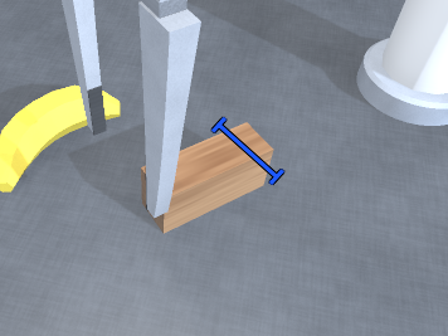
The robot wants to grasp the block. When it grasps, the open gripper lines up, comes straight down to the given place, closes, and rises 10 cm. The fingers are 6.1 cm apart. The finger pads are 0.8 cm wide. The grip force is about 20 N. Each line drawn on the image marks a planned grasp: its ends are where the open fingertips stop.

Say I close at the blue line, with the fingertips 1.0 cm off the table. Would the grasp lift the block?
No
